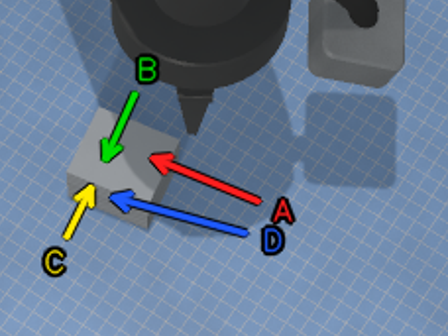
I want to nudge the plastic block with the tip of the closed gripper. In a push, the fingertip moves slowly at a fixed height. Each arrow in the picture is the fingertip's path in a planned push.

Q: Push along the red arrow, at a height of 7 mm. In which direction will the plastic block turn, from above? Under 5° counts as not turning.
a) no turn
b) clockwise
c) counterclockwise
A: c
